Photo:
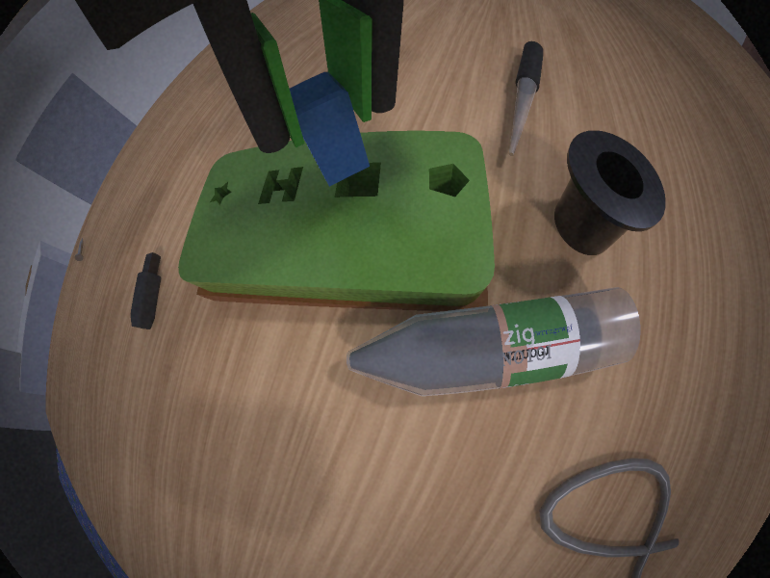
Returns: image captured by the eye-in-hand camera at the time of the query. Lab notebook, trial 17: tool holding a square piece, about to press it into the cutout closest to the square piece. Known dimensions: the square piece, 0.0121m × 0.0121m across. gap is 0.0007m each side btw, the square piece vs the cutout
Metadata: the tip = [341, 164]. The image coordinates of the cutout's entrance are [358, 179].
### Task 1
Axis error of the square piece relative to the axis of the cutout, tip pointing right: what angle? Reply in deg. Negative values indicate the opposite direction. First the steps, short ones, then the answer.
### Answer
Tip at [341, 164]
20 mm back along its center line: [319, 111]
If it were straight, that would be at [320, 111]
The difference has a component of 0.2 px left
At about 4.43 px/mm, that's 0.2 / 4.43 = 0.0 mm
Its rear end leans asin(0.0 / 20) = 0° that way
=> 0
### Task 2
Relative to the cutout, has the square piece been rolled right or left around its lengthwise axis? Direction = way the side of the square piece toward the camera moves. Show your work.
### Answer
Across its tip, its midline runs from [325, 172] to [358, 156]
Matched to the cutout, that would run from [324, 165] to [359, 163]
So it's rolled about 31° right
=> right
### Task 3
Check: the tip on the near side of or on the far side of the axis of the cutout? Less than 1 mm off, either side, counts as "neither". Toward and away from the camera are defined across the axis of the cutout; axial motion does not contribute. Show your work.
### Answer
Tip at [341, 164], cutout at [358, 179]
Gap along the axis ≈ 10.4 mm
Pushed straight in, it lands at [350, 185]
Its miss has a component of 3.1 px to the near side
Scale that way ≈ 2.43 px/mm
Offset = 3.1 / 2.43 = 1.3 mm
=> near side
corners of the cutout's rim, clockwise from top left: [340, 164], [381, 162], [377, 196], [334, 197]
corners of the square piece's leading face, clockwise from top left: [319, 161], [351, 146], [366, 167], [332, 184]
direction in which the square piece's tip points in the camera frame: [0.16, 0.25, 0.95]
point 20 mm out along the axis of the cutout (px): [342, 134]
